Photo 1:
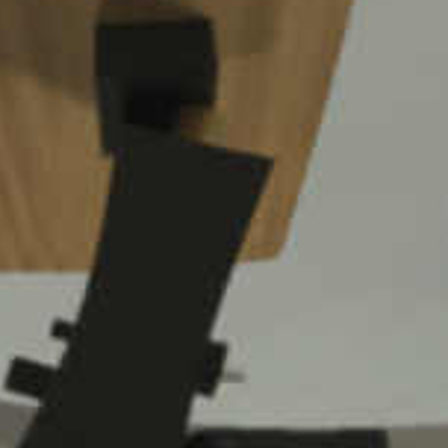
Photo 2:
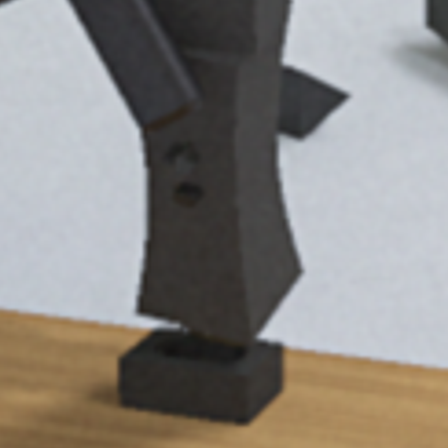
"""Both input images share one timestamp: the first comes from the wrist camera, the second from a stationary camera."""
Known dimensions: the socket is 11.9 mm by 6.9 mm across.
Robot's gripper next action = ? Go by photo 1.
Swing the grasped piece's tail end 18° right and 4° closer to the camera, pivoting on its tip. Roll it 4° counterclockwise, as seen from its tail end. Shift the grasped piece 5.1 mm left and 1.2 mm closer to the camera. Then guide it straight in.

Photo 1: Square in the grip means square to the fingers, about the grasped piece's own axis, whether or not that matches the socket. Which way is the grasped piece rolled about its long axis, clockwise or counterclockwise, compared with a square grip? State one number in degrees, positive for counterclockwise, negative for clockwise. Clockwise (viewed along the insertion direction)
+1

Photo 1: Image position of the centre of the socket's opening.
(156, 116)

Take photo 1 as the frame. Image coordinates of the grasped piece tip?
(202, 126)

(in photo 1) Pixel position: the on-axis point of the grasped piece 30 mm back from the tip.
(130, 372)

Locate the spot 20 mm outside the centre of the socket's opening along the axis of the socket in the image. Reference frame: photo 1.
(166, 275)

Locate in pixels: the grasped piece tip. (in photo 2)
(222, 329)

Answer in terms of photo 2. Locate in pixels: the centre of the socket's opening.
(201, 349)

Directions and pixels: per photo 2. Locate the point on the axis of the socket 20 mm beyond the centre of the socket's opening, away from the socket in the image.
(199, 206)

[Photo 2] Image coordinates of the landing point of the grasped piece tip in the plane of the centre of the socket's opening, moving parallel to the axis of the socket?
(222, 337)

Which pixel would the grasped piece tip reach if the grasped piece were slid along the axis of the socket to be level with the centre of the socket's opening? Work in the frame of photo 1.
(201, 117)

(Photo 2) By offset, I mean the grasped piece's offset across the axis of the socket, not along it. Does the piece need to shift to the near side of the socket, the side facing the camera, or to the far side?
near

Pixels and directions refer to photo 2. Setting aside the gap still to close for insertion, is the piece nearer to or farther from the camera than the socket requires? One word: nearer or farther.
farther
